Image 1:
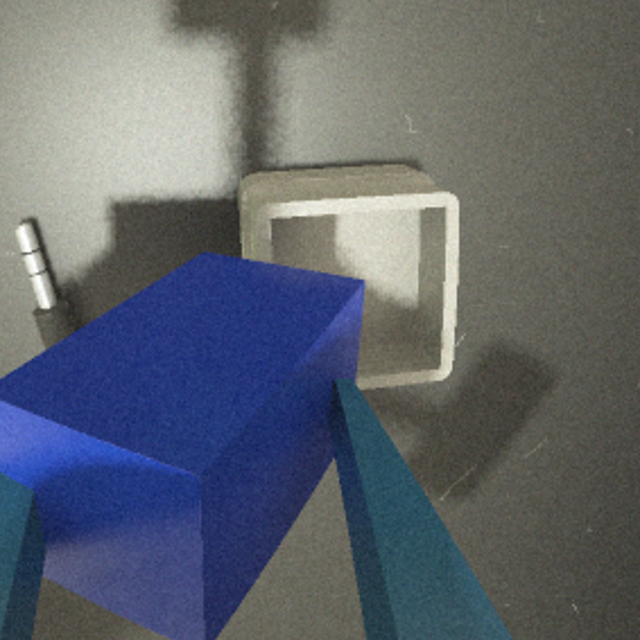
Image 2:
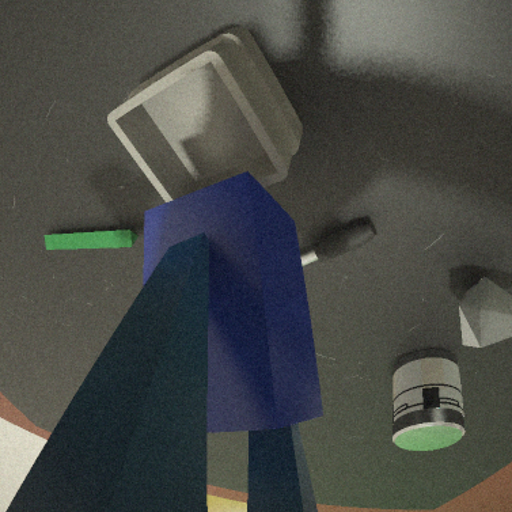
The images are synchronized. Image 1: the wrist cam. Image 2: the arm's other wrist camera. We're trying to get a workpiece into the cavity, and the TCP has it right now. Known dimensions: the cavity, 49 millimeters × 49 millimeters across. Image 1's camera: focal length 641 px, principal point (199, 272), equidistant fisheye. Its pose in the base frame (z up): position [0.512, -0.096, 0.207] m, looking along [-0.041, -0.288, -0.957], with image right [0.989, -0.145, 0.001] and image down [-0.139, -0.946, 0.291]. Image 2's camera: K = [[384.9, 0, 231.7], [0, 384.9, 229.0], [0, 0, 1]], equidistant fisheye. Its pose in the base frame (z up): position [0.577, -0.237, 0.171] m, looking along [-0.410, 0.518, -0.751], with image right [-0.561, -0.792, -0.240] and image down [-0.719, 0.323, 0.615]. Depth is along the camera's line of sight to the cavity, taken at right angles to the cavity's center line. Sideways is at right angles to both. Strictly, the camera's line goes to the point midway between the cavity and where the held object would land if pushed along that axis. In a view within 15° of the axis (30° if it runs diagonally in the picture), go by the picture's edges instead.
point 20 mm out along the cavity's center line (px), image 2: (174, 169)
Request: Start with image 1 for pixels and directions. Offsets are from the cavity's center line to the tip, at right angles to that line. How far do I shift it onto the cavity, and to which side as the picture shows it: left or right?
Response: 24.9 mm to the right
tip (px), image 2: (223, 216)
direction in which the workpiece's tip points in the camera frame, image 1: [0.50, -0.33, 0.80]
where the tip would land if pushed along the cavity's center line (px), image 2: (234, 191)
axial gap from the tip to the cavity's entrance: 1.69 cm
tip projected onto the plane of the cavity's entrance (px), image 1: (271, 318)
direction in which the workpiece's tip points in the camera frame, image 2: [-0.08, -0.89, 0.45]
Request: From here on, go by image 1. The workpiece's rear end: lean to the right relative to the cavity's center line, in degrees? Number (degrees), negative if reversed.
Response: -28
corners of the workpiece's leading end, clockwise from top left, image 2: (144, 211), (247, 170), (294, 221), (206, 248)
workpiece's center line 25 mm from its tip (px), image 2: (228, 279)
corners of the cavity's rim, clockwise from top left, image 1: (270, 218), (446, 206), (440, 368), (278, 385)
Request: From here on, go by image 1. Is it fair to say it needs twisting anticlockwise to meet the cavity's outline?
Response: Yes
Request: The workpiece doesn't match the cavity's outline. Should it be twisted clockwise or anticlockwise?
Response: anticlockwise
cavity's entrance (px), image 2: (193, 144)
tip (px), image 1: (278, 342)
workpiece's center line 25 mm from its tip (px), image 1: (233, 390)
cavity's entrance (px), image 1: (362, 298)
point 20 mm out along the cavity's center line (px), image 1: (381, 325)
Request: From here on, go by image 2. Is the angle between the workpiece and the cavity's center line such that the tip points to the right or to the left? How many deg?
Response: 27 deg left
